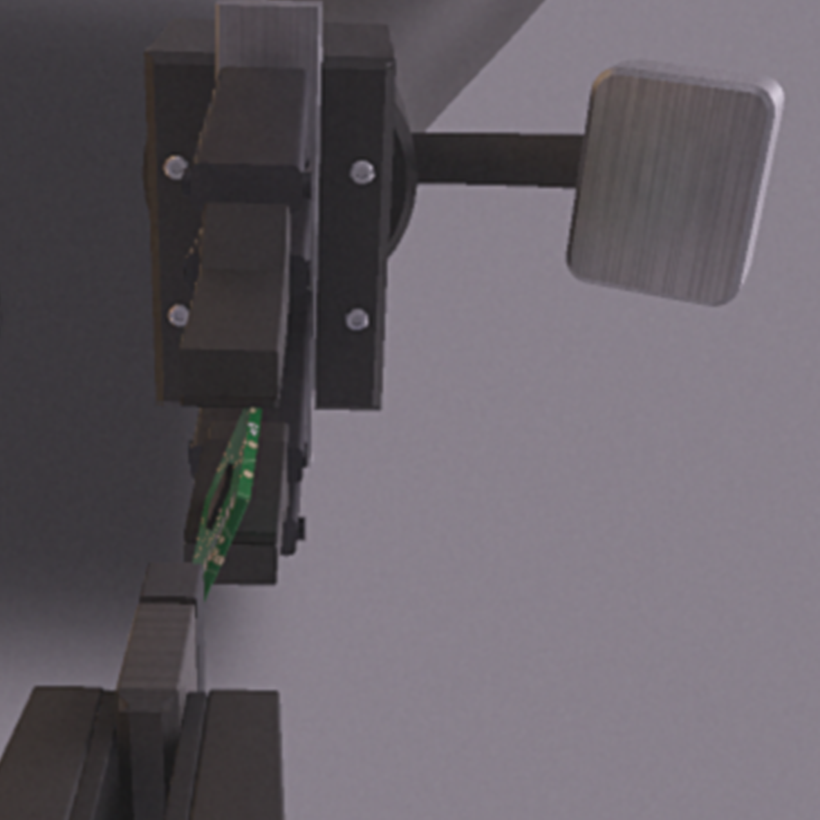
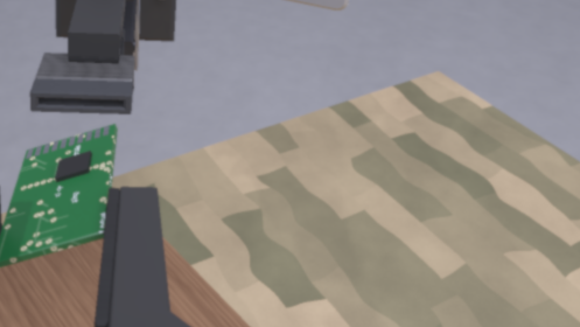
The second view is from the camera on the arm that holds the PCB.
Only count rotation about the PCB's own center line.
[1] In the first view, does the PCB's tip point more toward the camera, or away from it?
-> Toward
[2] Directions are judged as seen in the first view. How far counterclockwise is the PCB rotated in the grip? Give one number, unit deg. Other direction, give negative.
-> -21
